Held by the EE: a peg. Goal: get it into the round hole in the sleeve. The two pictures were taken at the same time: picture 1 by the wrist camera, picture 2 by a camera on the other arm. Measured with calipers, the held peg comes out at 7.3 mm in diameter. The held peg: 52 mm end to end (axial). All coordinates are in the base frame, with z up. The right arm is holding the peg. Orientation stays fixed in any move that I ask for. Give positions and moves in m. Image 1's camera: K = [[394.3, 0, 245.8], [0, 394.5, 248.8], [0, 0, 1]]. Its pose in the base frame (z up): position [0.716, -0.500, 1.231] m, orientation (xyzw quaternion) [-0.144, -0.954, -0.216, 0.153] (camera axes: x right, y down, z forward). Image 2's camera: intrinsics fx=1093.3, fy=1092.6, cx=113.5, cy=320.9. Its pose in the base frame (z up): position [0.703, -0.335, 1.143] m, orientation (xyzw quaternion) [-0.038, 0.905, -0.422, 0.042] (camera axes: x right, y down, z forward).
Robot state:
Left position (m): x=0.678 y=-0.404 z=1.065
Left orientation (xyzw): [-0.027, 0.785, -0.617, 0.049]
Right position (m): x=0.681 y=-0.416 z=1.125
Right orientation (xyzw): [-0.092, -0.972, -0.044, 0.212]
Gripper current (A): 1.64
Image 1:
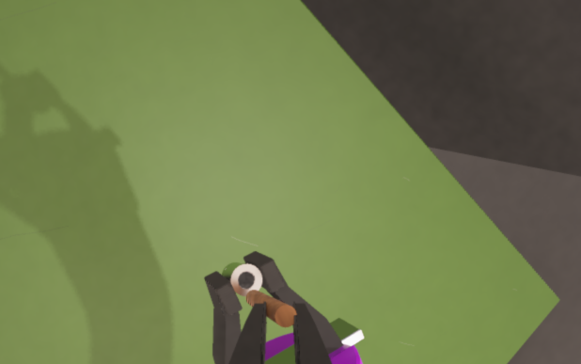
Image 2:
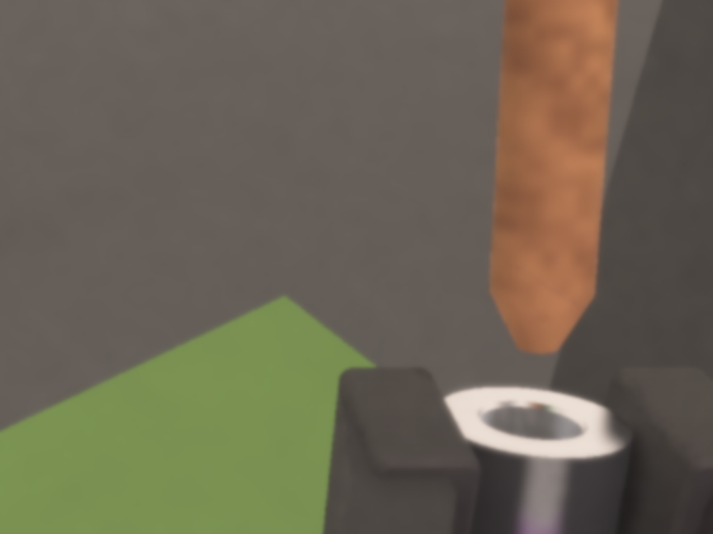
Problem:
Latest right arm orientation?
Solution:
[-0.092, -0.972, -0.044, 0.212]
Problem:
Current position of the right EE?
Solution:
x=0.681 y=-0.416 z=1.125
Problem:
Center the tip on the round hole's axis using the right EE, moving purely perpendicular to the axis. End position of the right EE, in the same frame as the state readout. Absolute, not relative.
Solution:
x=0.679 y=-0.422 z=1.123
